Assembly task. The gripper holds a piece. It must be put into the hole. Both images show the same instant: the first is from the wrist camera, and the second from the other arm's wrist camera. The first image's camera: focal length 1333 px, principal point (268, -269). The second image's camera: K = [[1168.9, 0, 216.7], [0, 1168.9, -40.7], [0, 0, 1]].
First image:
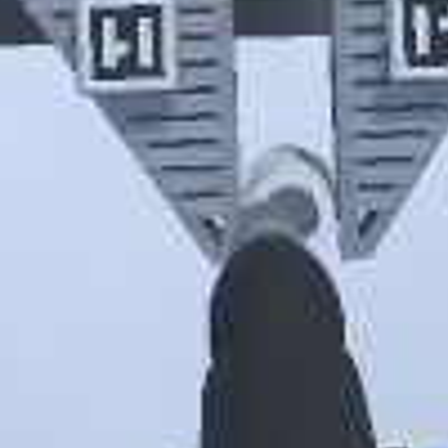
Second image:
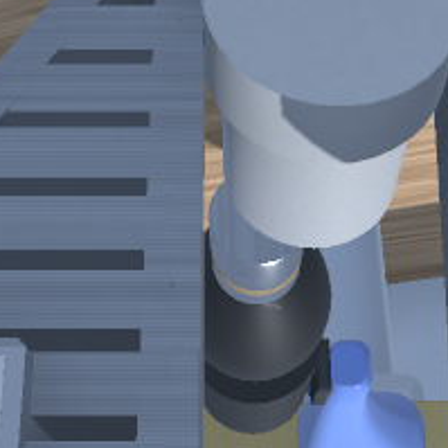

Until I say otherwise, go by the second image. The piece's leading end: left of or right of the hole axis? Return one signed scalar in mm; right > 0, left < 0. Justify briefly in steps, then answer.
Tip at (257, 216), hole at (309, 166)
Gap along the axis ≈ 9.6 mm
Pushed straight in, it lands at (261, 163)
Its miss has a component of 48.5 px left
Scale that way ≈ 12.25 px/mm
Offset = 48.5 / 12.25 = 4.0 mm
Final answer: -4.0

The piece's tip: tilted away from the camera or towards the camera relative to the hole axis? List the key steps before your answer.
Tip at (257, 216)
50 mm back along its center line: (253, 321)
If it were straight, that would be at (246, 398)
The difference has a component of 75.3 px away from the camera
At about 8.01 px/mm, that's 75.3 / 8.01 = 9.4 mm
Its tail end leans asin(9.4 / 50) = 11° that way, so its tip points towards the camera
Final answer: Towards
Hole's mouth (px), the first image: (291, 215)
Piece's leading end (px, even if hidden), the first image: (266, 227)
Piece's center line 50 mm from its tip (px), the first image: (280, 376)
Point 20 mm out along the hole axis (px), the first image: (294, 235)
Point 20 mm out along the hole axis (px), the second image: (296, 267)
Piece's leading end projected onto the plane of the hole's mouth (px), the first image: (266, 218)
